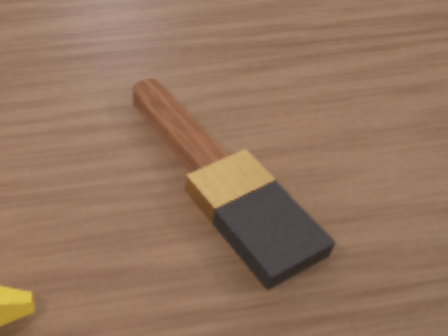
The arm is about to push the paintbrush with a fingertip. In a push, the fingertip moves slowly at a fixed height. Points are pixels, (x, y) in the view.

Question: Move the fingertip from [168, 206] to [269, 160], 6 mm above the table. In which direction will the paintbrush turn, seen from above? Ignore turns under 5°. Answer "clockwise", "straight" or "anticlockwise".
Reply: anticlockwise
